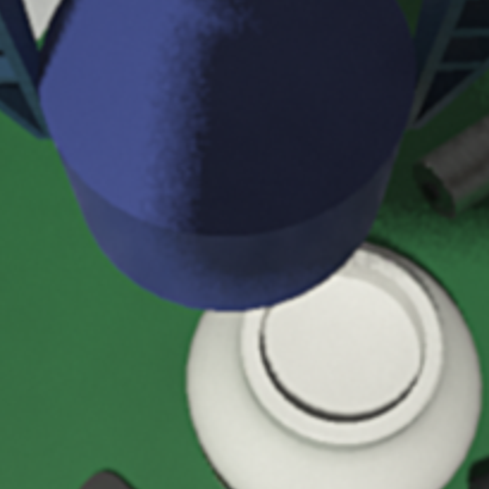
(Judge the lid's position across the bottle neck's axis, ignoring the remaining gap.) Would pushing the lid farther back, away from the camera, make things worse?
Yes
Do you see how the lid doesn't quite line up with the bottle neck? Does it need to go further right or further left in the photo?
It needs to go further right.
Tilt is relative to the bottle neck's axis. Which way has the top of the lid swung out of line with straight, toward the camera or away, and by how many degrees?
Toward the camera, 2°
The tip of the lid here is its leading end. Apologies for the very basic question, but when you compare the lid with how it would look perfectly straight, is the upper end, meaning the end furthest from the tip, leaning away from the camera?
No
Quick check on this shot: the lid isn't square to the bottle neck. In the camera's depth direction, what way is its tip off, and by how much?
Away from the camera, 2°
